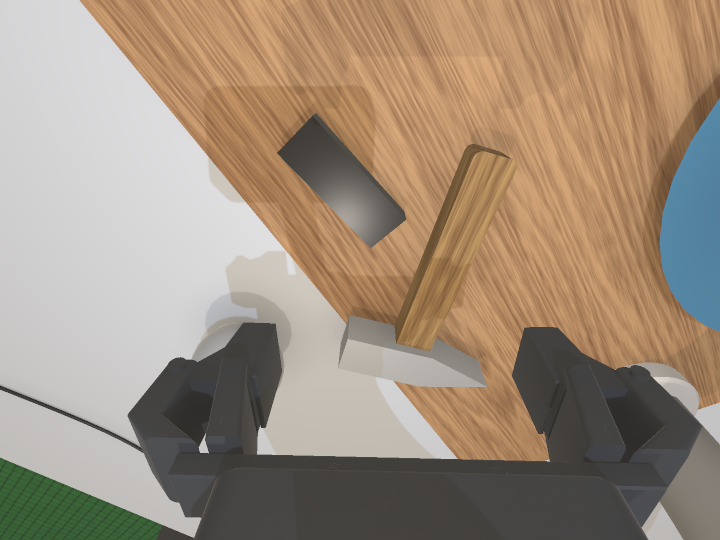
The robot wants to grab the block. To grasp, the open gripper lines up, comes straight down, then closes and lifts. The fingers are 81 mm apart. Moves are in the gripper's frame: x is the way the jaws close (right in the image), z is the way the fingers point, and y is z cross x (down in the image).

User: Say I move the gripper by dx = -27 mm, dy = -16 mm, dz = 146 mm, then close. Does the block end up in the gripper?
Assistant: Yes

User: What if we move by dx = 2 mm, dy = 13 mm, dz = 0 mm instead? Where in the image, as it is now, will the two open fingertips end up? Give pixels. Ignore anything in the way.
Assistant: (288, 375) and (515, 379)

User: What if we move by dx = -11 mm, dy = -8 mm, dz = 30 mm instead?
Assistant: (266, 284) and (468, 286)
